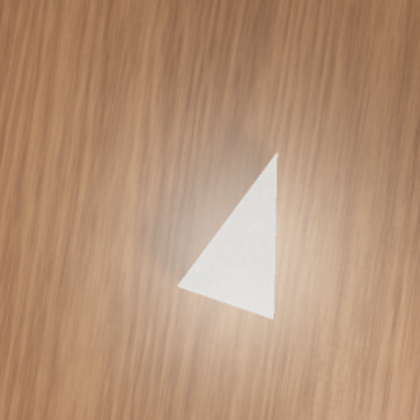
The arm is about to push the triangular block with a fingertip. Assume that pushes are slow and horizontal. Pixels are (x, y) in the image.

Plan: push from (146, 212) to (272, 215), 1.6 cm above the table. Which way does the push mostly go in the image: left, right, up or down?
right

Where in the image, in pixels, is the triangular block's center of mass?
(242, 253)

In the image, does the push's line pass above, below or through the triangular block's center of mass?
Above it

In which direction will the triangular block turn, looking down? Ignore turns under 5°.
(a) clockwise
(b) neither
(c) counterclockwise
a
